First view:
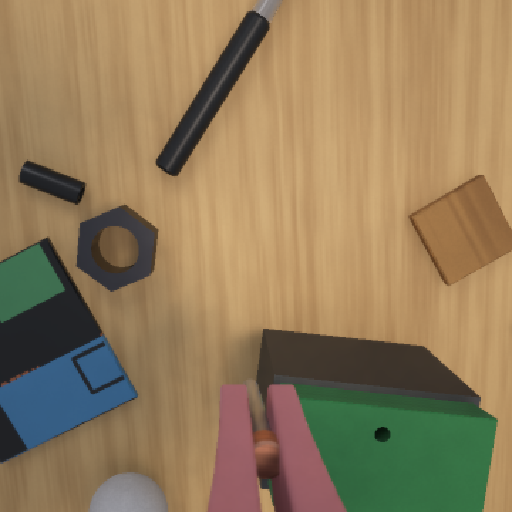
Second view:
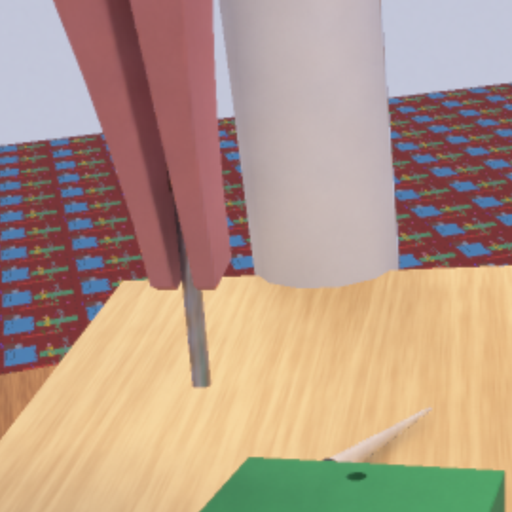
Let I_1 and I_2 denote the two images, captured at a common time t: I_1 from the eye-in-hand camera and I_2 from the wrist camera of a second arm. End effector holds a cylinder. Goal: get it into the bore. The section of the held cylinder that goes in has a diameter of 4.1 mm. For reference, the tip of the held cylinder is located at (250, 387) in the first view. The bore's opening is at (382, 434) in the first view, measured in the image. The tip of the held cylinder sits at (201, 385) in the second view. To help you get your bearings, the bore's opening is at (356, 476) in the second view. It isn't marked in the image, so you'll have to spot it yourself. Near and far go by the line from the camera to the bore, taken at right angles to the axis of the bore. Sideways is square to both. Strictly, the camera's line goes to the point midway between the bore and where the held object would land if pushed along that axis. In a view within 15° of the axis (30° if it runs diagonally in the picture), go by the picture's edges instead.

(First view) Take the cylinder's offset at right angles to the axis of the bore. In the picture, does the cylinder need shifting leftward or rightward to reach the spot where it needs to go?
It needs shifting rightward.

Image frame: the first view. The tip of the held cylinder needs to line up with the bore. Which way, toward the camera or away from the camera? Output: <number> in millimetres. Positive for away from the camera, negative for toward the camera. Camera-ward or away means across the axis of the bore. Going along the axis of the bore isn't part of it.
32.6

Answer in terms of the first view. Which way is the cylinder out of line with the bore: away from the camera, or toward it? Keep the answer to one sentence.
It is out of line toward the camera.

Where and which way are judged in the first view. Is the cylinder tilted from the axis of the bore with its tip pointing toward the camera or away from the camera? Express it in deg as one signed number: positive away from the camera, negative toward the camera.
0
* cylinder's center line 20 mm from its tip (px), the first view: (255, 410)
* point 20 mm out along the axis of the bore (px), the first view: (405, 461)
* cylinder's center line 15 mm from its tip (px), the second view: (195, 319)
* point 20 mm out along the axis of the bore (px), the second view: (351, 385)
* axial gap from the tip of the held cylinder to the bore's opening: 14.3 mm
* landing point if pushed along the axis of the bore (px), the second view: (208, 445)
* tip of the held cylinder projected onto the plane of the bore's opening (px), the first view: (247, 374)
